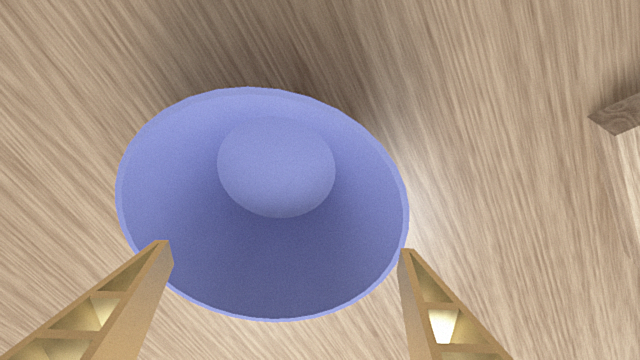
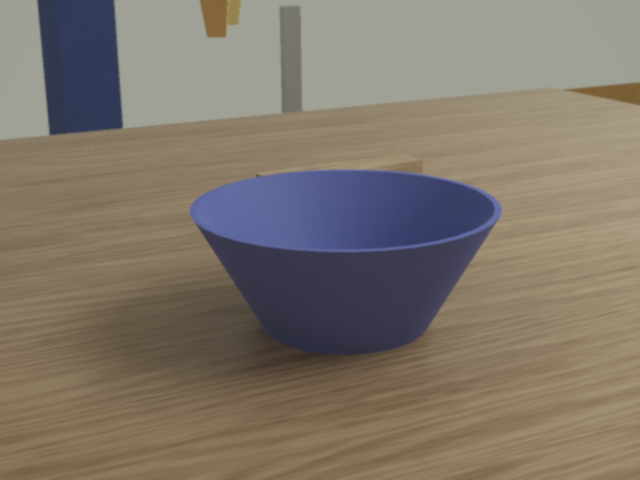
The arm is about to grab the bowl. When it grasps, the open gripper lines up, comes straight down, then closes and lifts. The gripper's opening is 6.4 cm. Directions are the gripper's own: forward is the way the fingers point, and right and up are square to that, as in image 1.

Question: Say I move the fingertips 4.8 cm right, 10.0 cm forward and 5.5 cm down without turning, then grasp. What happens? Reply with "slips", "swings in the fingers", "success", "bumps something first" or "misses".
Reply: swings in the fingers

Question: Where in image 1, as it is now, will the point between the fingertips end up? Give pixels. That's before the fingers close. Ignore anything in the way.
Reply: (388, 208)

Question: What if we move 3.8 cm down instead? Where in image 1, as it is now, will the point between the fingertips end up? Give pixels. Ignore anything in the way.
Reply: (287, 340)

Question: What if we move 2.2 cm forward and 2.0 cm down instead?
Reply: (292, 256)

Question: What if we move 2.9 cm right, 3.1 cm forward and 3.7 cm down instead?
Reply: (367, 272)

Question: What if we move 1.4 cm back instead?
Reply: (279, 293)

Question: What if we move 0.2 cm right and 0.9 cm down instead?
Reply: (291, 279)

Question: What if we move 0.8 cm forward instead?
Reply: (287, 237)

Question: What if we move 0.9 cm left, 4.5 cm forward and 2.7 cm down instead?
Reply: (274, 229)
